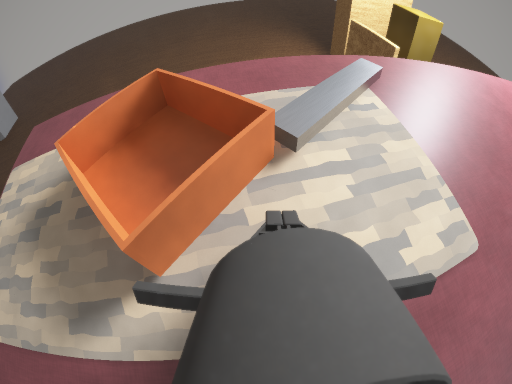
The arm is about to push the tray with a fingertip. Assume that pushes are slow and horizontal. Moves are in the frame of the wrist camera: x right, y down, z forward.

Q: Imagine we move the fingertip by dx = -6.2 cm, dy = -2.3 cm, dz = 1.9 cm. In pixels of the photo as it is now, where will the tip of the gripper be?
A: (195, 187)

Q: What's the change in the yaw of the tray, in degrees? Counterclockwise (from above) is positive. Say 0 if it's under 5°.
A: 0
